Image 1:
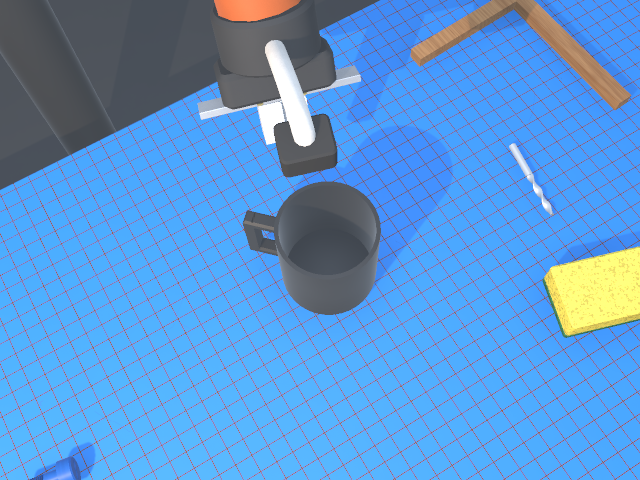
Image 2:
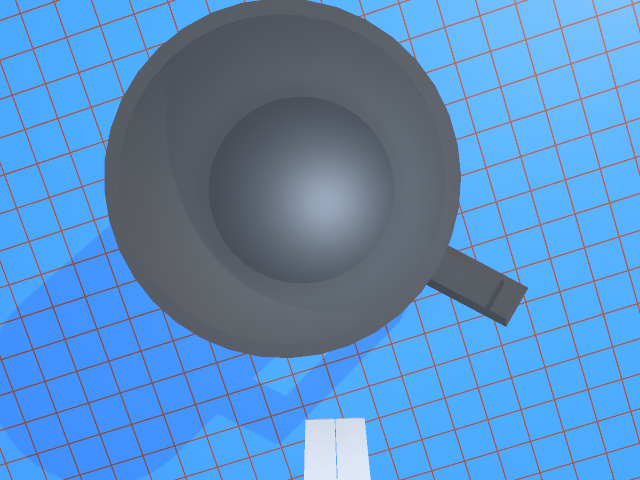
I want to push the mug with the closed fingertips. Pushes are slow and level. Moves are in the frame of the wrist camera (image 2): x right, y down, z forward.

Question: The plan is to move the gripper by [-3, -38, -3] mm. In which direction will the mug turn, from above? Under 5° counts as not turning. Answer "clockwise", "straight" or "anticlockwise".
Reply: straight

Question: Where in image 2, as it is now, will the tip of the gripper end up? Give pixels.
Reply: [323, 292]

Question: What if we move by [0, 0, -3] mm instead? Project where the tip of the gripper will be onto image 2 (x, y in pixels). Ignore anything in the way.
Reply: [335, 437]

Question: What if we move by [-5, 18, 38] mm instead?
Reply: [318, 441]

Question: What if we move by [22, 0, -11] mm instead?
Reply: [425, 451]

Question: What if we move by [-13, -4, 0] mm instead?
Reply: [288, 417]

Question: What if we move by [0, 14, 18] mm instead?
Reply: [333, 456]

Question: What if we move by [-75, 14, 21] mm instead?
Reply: [91, 450]

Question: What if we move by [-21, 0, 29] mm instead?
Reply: [270, 397]
